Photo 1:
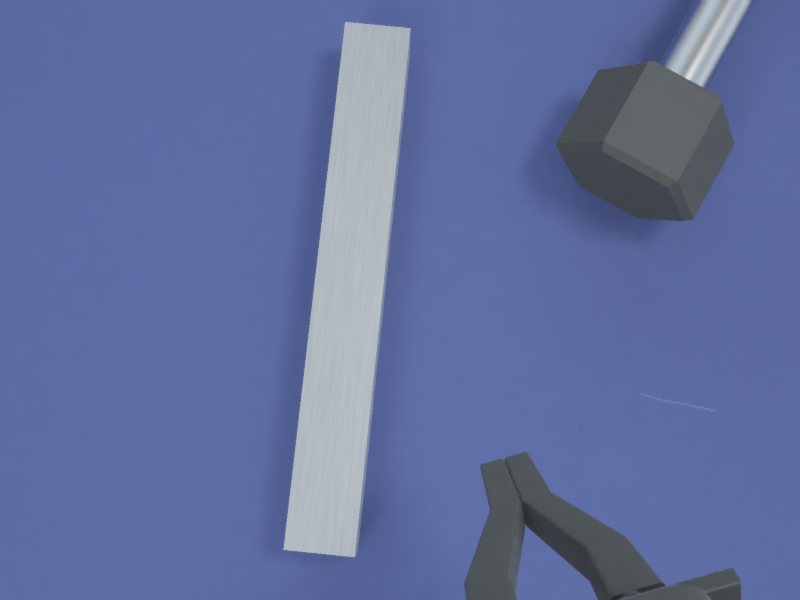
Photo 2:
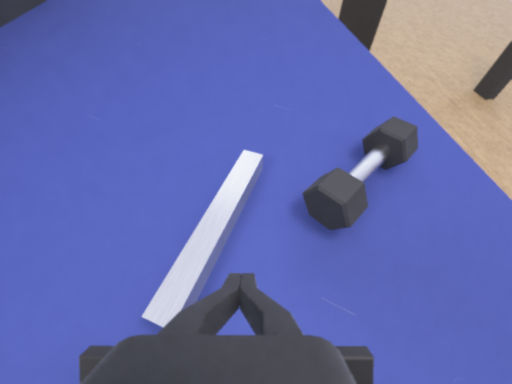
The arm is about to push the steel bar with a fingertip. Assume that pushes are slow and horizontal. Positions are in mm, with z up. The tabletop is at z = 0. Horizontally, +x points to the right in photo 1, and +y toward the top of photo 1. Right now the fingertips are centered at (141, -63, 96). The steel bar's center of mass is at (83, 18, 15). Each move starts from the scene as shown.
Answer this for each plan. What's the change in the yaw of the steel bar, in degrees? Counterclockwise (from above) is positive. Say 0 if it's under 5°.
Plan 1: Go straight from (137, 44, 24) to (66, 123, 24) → 19
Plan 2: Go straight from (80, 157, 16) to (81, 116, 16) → 0
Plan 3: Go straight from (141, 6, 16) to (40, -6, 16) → -29
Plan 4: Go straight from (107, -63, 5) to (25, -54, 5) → -30
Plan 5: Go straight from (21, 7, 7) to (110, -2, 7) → 32
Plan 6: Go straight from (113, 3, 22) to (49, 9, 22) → -27
